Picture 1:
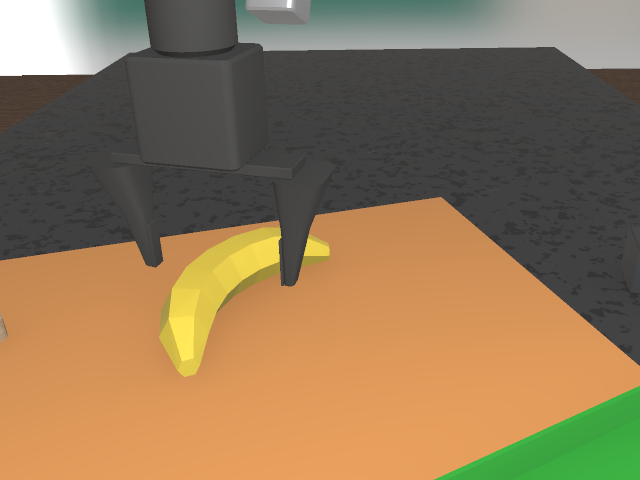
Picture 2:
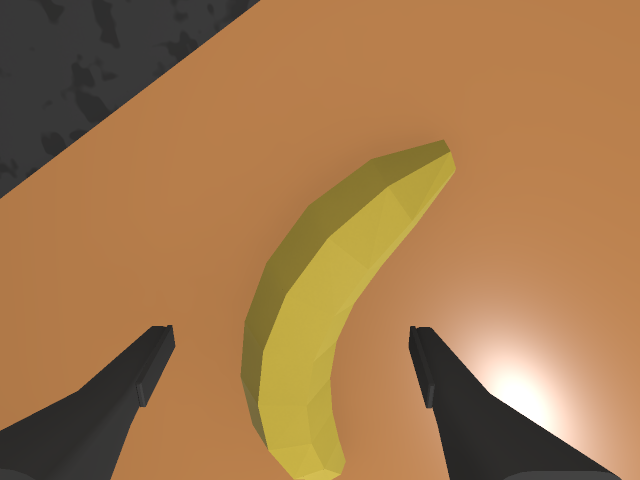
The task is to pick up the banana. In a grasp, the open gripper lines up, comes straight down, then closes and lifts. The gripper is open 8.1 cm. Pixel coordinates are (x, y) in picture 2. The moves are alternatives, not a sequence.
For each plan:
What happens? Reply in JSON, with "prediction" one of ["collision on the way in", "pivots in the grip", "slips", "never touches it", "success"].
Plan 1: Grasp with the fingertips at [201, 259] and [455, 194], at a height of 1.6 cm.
{"prediction": "slips"}
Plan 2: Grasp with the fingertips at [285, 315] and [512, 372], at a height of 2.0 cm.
{"prediction": "collision on the way in"}
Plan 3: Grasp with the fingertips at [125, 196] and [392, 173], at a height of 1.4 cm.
{"prediction": "collision on the way in"}
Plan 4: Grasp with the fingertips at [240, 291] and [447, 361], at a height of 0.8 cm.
{"prediction": "success"}
